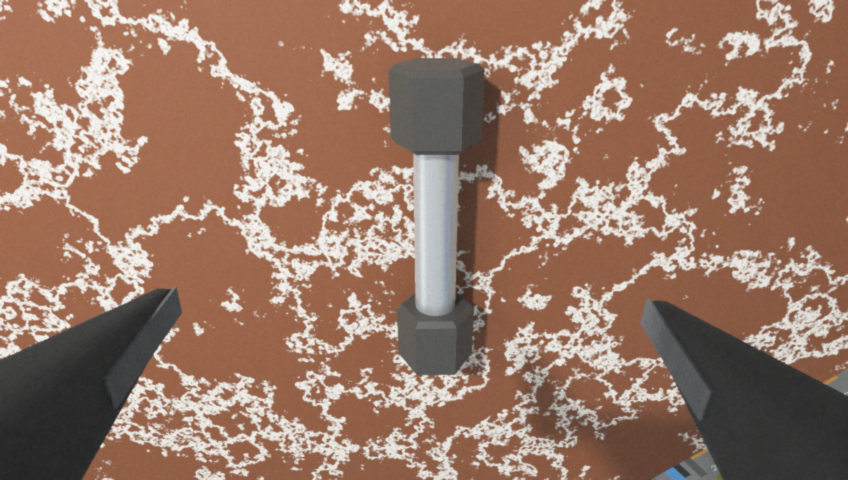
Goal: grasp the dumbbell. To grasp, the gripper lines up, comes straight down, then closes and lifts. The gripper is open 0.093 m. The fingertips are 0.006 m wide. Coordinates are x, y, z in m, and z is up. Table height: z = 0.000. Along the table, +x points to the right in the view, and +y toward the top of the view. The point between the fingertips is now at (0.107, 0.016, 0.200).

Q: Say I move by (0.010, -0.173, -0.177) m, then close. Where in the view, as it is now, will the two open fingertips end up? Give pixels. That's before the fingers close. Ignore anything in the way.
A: (363, 370) and (507, 373)

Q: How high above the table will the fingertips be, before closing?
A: 0.023 m

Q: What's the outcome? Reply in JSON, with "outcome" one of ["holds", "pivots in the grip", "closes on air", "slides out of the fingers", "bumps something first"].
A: {"outcome": "closes on air"}

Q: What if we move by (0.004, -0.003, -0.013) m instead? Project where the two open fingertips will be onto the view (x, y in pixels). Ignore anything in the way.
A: (221, 277) and (637, 288)

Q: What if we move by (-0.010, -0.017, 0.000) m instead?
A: (150, 368) and (582, 377)

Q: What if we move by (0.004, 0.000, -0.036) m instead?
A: (251, 221) and (608, 231)

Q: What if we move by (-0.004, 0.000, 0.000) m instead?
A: (159, 299) and (623, 311)
